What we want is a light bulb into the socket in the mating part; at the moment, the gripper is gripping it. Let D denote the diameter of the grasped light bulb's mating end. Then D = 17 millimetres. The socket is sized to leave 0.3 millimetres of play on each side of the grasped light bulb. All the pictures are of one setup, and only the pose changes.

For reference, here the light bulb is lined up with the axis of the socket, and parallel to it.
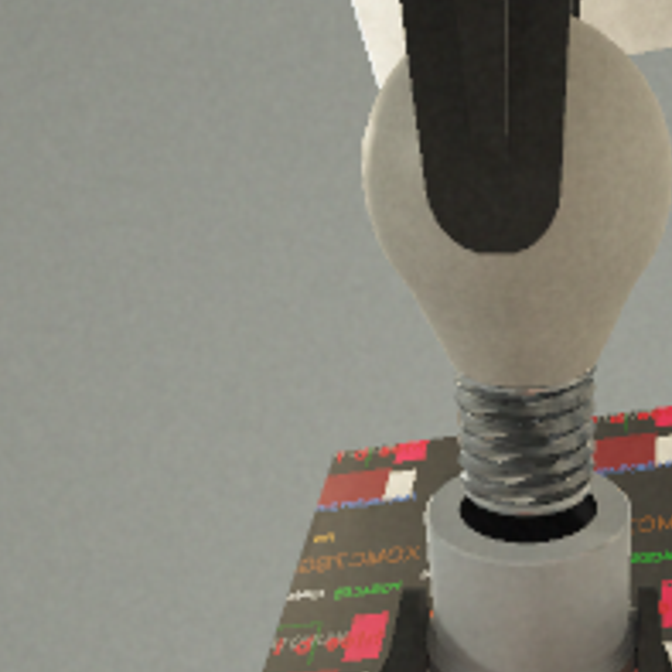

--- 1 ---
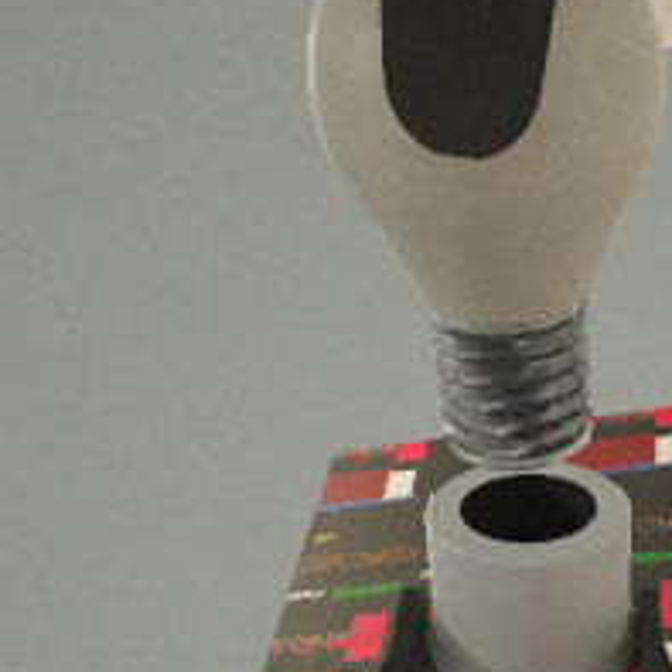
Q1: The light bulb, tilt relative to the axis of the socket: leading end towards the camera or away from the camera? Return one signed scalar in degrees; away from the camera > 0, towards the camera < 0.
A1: 3

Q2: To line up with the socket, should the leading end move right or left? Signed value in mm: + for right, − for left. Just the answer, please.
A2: 0.8
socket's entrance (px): [528, 506]
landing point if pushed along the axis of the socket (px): [523, 539]
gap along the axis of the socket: 13.9 mm

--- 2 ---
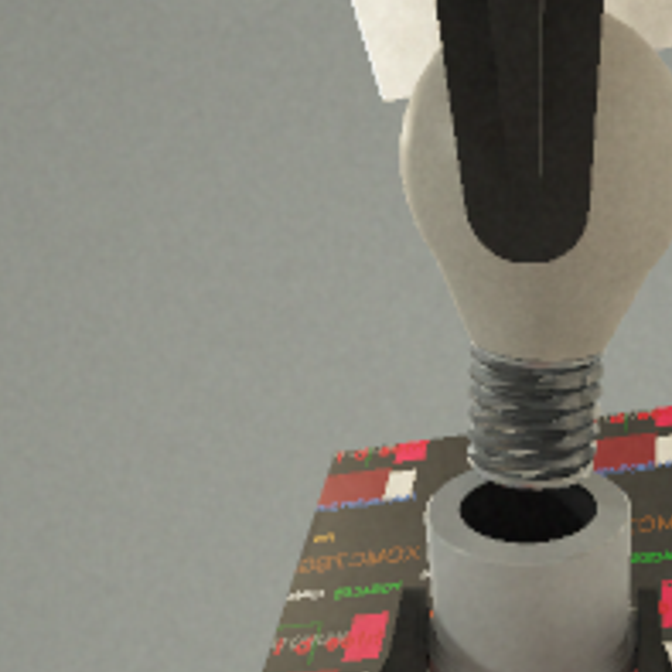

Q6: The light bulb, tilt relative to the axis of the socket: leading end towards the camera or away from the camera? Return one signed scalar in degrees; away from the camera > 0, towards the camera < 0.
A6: -3

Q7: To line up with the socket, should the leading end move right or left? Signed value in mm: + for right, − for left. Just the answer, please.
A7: -0.5
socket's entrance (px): [528, 506]
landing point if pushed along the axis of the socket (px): [531, 485]
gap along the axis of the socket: 3.1 mm

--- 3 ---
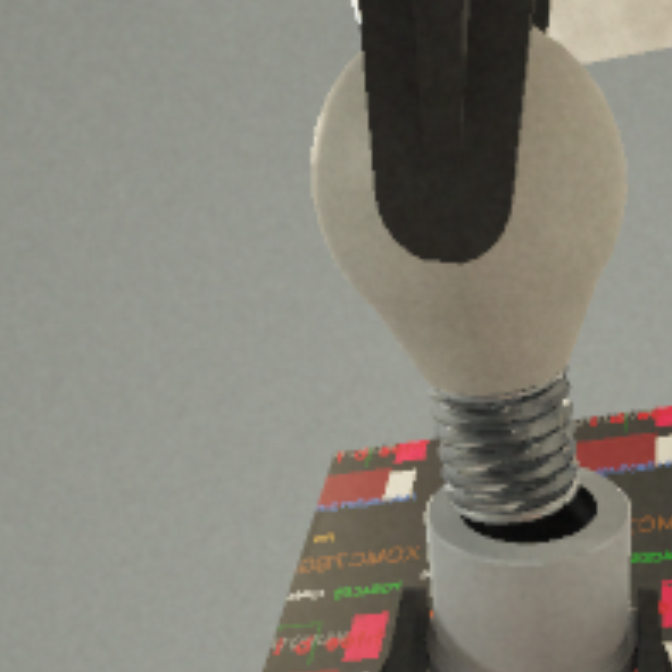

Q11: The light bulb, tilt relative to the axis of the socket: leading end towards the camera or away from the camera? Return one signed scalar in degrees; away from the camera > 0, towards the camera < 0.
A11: 0

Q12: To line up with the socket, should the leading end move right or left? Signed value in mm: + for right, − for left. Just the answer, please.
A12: 1.8
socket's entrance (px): [528, 506]
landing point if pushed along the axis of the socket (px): [514, 512]
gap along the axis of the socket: 3.0 mm

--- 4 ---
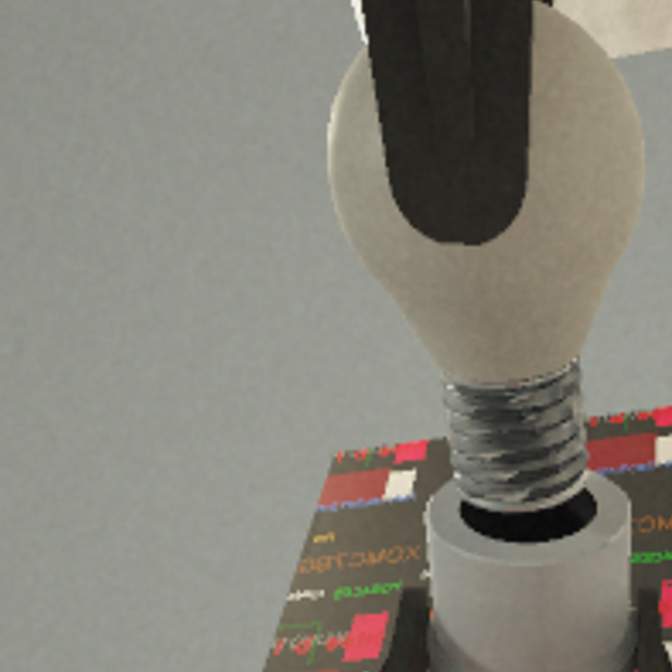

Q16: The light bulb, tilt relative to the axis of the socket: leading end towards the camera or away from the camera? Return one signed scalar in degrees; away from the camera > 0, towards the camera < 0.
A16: 0

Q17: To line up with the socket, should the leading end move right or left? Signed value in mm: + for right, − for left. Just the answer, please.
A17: 0.7
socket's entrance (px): [528, 506]
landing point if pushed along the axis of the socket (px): [523, 513]
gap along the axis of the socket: 4.6 mm

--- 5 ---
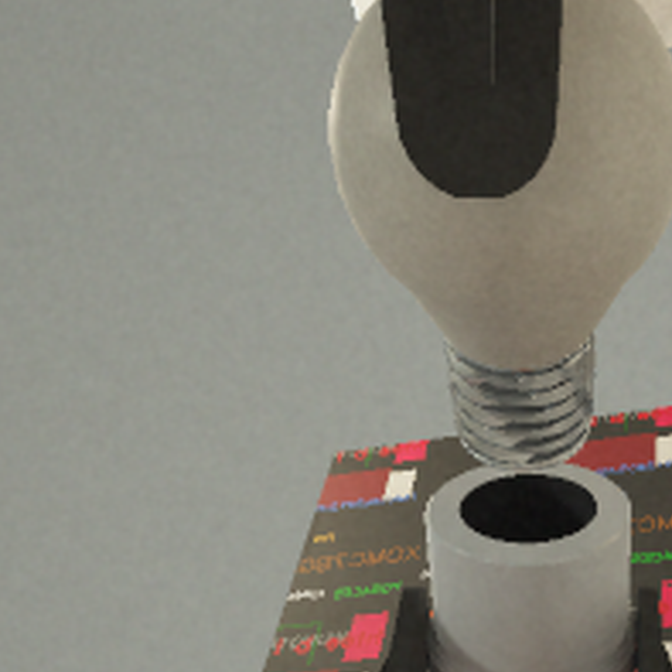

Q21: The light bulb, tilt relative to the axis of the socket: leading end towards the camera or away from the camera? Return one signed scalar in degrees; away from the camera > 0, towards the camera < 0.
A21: 20

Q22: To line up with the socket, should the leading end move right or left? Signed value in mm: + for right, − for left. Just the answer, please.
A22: 0.3
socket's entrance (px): [528, 506]
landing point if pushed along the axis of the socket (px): [526, 506]
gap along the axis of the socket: 11.6 mm

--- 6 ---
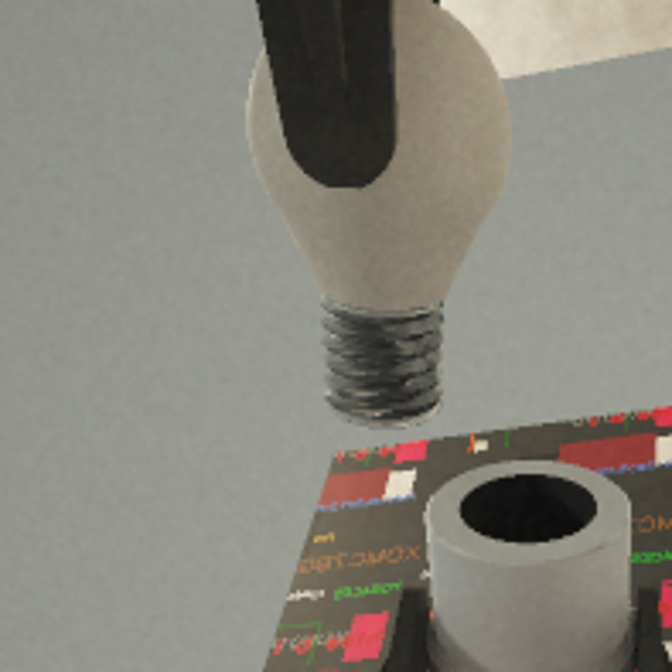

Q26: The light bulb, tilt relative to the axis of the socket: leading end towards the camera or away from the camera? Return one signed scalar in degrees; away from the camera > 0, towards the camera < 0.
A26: -2

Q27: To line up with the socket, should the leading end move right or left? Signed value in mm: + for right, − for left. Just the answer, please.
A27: 18.4
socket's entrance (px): [528, 506]
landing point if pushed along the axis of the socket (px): [386, 424]
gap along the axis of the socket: 2.8 mm

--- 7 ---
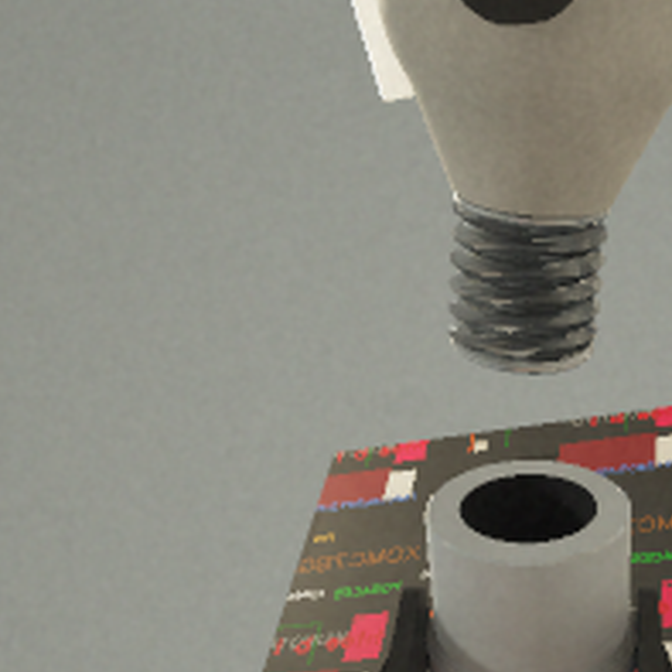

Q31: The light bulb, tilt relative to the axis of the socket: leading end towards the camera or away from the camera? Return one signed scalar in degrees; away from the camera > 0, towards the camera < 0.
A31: 1

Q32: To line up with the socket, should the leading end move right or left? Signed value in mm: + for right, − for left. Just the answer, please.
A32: 0.3
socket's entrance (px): [528, 506]
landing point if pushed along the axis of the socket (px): [526, 516]
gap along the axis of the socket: 22.4 mm
